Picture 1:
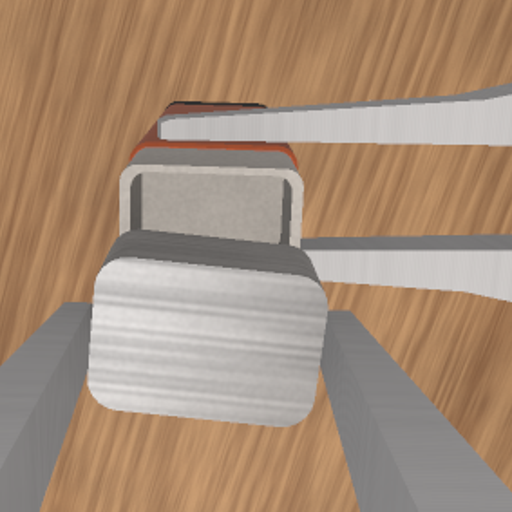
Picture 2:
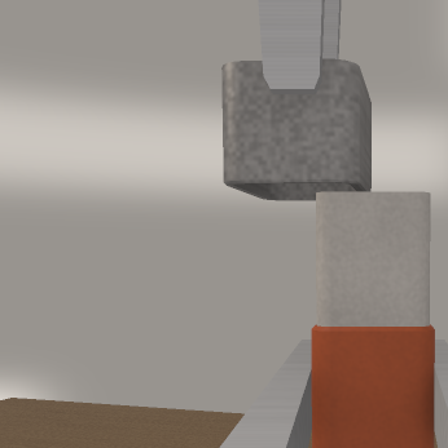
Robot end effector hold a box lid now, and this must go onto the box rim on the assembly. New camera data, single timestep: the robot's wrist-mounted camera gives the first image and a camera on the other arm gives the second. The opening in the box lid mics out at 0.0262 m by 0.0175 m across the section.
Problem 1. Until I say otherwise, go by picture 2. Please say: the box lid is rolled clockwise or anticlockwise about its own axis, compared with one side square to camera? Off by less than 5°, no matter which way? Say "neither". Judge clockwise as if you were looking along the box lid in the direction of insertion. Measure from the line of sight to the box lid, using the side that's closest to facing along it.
Clockwise
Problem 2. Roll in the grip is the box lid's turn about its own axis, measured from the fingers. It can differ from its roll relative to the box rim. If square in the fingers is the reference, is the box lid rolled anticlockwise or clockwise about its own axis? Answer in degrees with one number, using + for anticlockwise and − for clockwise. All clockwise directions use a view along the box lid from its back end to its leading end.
-4
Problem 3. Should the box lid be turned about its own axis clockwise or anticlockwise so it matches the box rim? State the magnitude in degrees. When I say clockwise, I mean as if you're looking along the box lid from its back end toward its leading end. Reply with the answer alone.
4° anticlockwise
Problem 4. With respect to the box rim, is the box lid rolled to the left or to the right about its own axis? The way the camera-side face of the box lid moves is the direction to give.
Left
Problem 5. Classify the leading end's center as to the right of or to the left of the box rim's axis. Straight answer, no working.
Left
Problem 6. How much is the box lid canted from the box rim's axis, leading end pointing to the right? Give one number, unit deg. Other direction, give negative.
0
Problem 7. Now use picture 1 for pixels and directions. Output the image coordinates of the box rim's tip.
(210, 226)
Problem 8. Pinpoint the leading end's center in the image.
(207, 305)
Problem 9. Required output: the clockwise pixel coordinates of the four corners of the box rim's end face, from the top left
(119, 163), (304, 169), (297, 287), (119, 281)
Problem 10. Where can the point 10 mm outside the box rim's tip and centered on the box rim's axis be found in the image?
(208, 242)
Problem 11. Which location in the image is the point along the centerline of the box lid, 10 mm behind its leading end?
(206, 327)
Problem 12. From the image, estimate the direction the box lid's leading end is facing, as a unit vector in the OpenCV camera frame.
[0.01, -0.26, 0.97]
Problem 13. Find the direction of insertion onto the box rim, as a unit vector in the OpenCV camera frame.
[0.02, -0.26, 0.96]
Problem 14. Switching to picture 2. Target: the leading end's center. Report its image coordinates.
(304, 192)
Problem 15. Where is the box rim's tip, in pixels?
(373, 200)
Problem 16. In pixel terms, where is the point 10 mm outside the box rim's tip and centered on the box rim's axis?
(373, 139)
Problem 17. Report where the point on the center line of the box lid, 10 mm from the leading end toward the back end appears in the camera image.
(304, 130)
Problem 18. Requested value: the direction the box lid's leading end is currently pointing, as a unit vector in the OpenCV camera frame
[0.00, 1.00, 0.08]
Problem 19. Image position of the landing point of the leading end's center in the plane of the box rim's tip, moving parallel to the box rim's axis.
(304, 200)
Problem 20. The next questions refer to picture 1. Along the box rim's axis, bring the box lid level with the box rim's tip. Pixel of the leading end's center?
(207, 302)
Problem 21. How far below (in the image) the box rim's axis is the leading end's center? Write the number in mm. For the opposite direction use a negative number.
11
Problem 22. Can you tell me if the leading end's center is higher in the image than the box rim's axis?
No
